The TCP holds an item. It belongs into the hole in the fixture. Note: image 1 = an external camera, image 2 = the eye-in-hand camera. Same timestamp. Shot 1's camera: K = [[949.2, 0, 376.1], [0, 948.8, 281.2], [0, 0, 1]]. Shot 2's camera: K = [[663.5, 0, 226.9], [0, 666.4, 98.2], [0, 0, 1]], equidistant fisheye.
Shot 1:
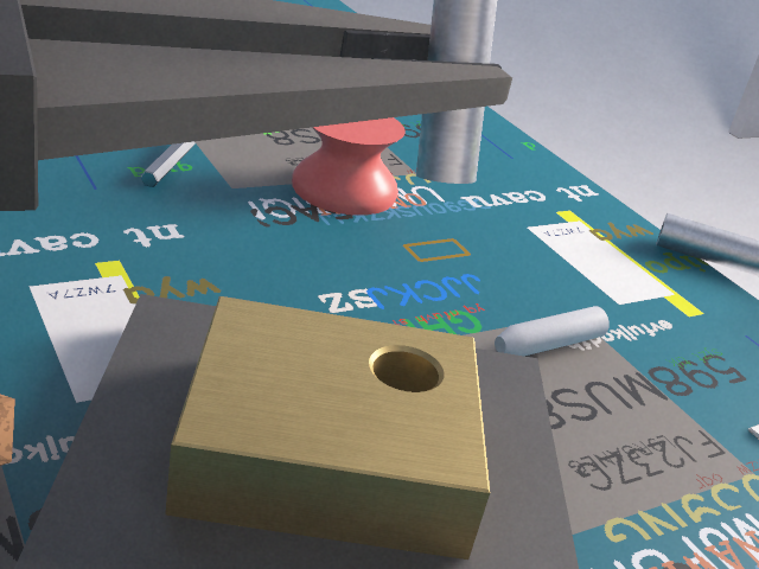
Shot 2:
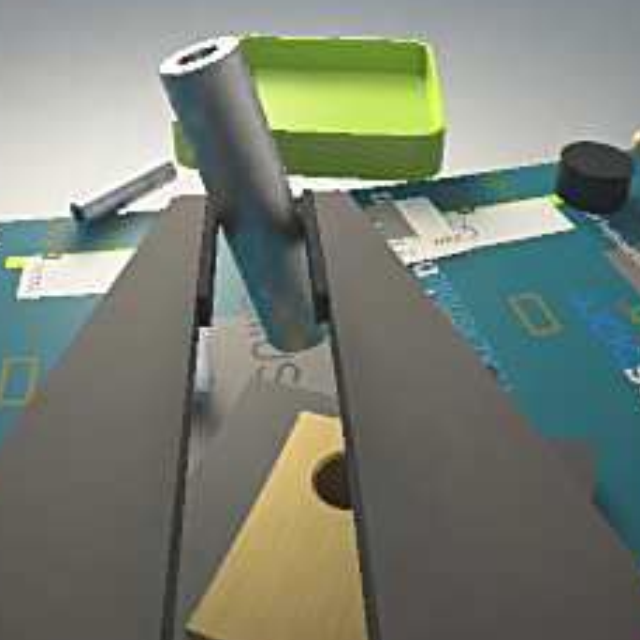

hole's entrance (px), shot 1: (406, 367)
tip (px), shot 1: (445, 177)
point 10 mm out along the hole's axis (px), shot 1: (414, 333)
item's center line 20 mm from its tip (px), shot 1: (455, 88)
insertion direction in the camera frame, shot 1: [-0.17, 0.84, 0.51]
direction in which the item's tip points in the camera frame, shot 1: [-0.09, 0.96, 0.27]
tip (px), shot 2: (301, 327)
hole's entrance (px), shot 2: (350, 479)
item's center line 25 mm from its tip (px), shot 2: (261, 222)
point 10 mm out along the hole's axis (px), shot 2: (353, 454)
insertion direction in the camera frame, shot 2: [0.05, 0.93, 0.37]
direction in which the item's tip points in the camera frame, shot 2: [0.33, 0.89, 0.32]
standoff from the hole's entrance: 44.6 mm
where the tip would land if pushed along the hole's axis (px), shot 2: (297, 464)
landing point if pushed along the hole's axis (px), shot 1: (408, 337)
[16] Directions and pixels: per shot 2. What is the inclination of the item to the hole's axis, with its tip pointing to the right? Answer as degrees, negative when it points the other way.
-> +16.4
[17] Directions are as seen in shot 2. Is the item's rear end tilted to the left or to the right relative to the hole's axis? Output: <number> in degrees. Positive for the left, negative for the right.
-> +16.4
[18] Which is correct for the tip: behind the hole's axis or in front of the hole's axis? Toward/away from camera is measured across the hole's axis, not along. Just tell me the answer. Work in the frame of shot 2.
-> behind
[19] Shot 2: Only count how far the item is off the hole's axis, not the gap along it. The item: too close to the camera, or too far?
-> Too far
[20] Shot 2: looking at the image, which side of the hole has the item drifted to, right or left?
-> left
